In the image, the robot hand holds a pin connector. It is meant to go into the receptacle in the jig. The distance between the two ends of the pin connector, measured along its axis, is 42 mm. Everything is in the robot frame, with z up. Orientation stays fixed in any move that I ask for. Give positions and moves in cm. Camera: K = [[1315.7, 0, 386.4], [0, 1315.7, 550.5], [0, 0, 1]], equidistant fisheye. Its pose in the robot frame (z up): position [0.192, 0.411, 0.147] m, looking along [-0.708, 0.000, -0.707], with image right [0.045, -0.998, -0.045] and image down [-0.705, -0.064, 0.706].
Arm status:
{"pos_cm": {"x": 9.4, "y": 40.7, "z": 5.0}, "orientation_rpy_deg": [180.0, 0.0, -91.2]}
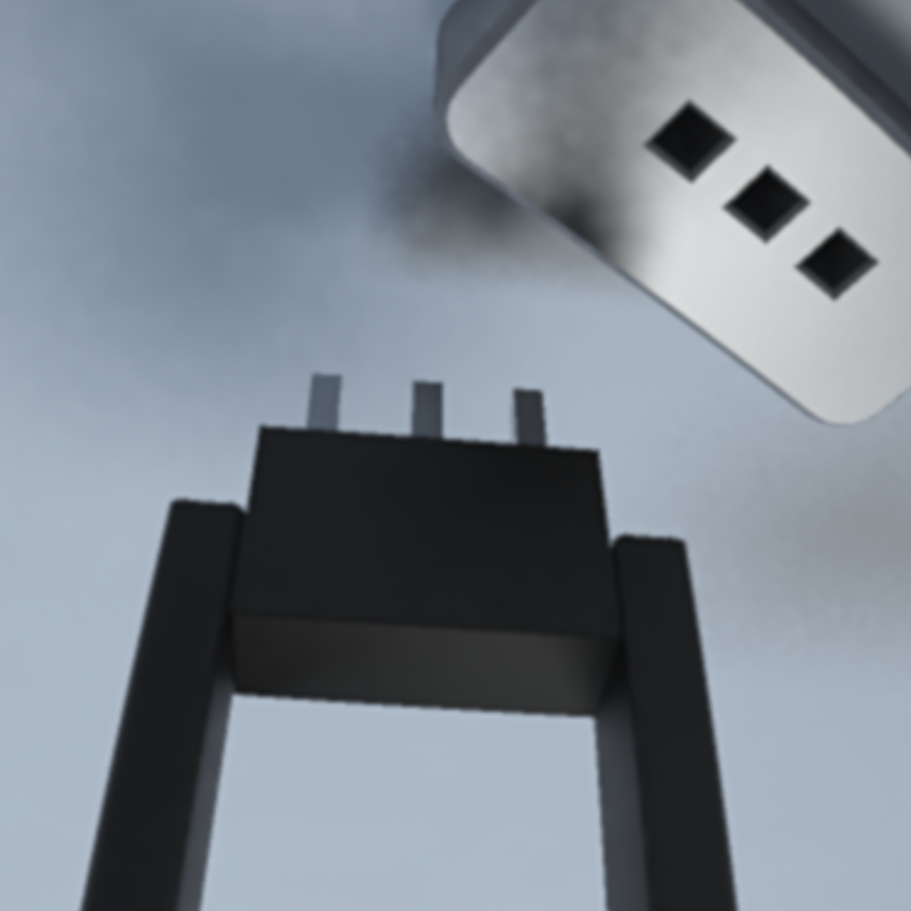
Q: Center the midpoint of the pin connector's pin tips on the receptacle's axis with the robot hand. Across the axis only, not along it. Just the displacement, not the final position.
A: {"x": 2.9, "y": -3.6, "z": 0.0}

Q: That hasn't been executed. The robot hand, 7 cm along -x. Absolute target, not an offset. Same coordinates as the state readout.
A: {"x": 2.4, "y": 40.7, "z": 5.0}
